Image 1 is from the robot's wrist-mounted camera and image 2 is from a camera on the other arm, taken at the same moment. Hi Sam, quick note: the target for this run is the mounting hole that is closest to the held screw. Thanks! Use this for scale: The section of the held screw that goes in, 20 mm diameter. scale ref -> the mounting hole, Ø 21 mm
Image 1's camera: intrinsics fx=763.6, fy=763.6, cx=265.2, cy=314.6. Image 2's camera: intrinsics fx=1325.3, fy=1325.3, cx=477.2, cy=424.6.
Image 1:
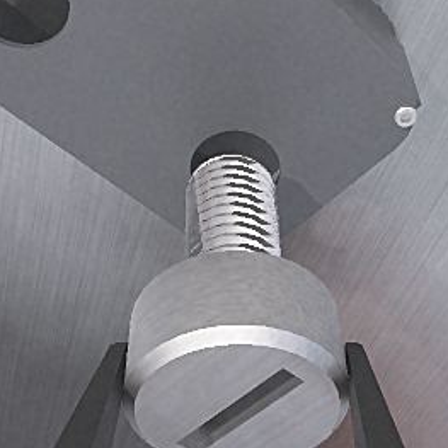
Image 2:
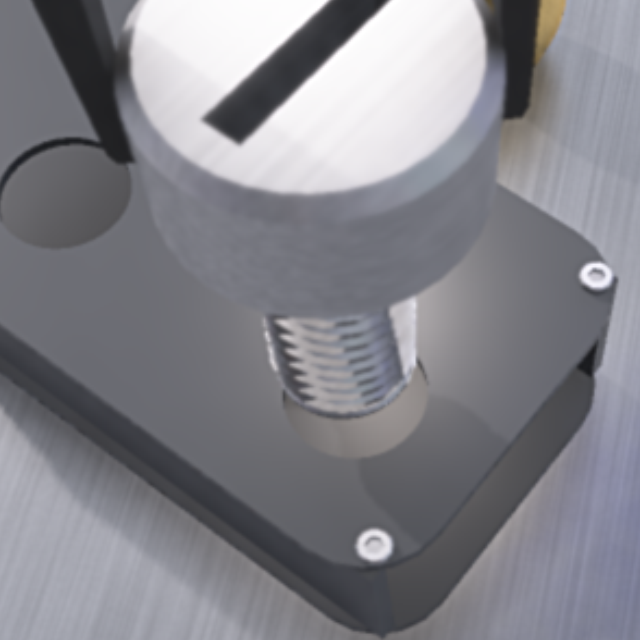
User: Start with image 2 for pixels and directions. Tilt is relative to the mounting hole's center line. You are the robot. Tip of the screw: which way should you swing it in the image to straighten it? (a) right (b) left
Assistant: a
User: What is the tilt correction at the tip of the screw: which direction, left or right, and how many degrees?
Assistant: Right, 2°
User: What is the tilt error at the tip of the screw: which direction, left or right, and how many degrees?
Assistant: Left, 2°
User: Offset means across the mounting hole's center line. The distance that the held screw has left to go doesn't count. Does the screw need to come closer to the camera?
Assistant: Yes.
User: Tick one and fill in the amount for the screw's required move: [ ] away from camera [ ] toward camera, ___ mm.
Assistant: Toward camera, 0.9 mm
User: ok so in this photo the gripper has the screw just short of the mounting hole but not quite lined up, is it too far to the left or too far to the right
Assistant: too far to the left
